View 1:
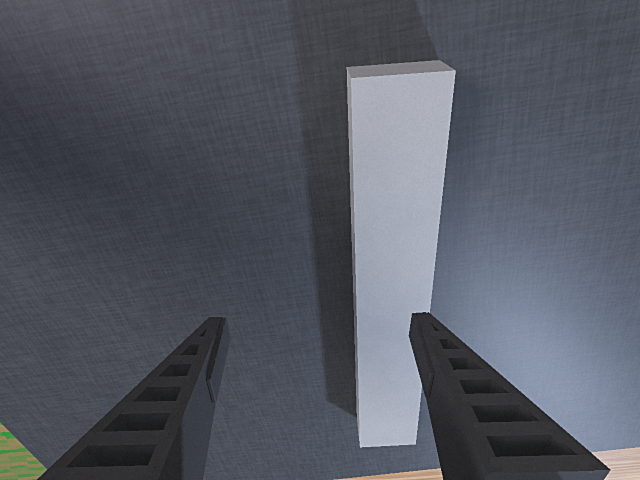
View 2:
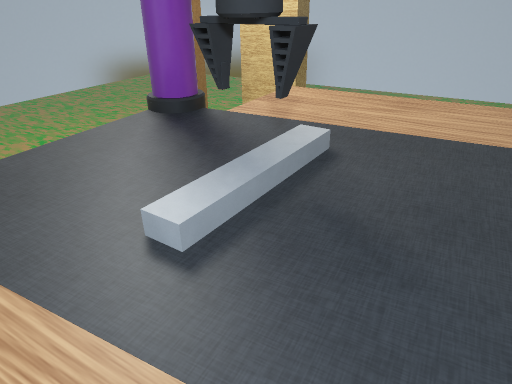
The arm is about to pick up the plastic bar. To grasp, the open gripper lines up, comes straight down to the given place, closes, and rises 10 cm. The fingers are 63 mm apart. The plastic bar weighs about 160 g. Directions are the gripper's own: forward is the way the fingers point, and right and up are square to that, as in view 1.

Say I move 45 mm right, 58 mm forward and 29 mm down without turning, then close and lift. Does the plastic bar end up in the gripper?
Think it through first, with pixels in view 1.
Open fingertips: (344, 284) and (468, 281)
Their height above the table: 10 mm
Way in: clear.
The fingers overlap it by 12 mm from their tips.
Width at the pads: 35 mm
Once gripped, the pads press on it head-on.
Weight: about 160 g
Center of mass: (389, 302), 12 mm horizontally from the middle of where it's gripped
The pads can hold that.
Answer: Yes.
